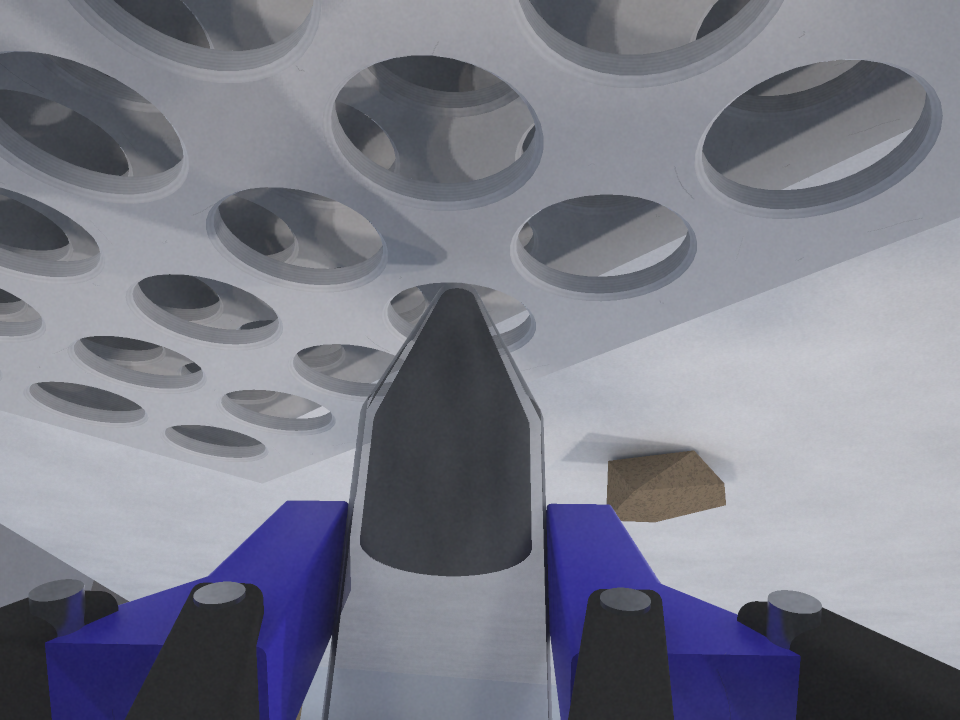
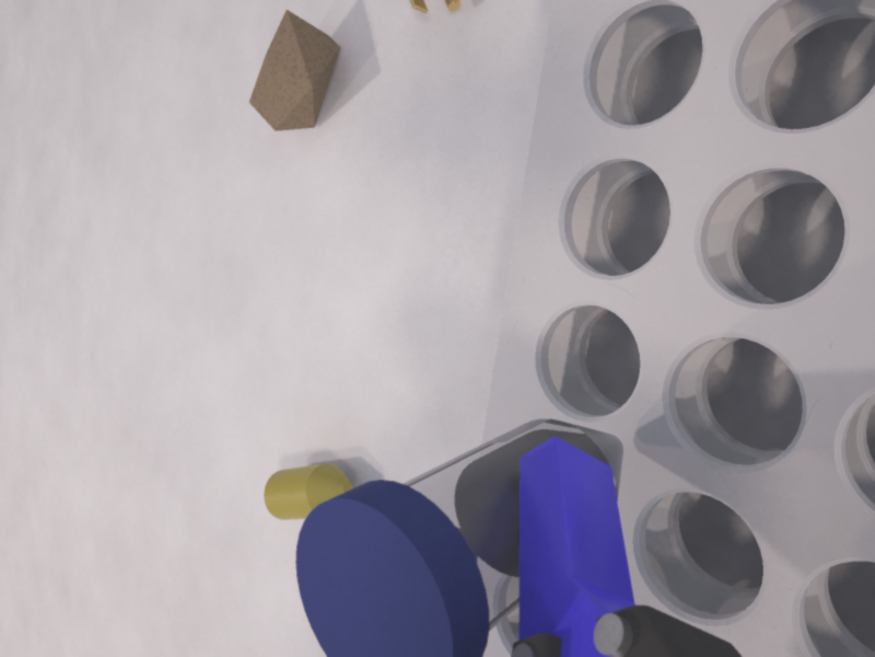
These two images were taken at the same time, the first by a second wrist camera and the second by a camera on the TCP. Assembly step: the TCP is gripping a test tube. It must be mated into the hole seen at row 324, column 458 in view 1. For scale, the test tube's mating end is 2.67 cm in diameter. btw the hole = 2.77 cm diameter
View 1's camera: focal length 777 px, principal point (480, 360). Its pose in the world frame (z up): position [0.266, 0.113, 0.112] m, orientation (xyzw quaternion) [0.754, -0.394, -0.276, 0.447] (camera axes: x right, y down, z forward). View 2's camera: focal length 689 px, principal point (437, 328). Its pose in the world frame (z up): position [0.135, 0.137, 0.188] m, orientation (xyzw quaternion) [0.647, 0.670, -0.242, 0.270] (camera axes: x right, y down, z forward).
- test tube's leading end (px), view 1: (458, 295)
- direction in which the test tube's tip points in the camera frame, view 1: [0.02, -0.82, 0.57]
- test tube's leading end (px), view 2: (610, 447)
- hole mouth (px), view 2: (585, 361)
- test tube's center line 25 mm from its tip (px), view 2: (553, 484)
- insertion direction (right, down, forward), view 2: [0.68, -0.03, 0.74]
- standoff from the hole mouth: 6.6 mm
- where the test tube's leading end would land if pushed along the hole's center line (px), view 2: (623, 443)
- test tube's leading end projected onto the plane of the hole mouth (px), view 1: (461, 261)
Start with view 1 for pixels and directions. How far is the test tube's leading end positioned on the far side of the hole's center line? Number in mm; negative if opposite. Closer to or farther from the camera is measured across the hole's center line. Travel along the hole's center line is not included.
-21.4
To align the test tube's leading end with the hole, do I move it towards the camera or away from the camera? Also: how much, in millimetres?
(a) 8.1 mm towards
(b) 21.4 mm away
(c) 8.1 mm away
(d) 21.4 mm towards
b
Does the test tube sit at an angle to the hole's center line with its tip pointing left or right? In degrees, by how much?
2° left
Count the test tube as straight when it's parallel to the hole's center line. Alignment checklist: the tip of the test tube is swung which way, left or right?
left
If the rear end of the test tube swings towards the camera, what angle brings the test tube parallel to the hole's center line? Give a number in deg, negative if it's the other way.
-8
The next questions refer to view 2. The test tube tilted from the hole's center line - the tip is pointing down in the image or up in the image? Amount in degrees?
8° up
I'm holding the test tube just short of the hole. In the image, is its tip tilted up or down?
Up
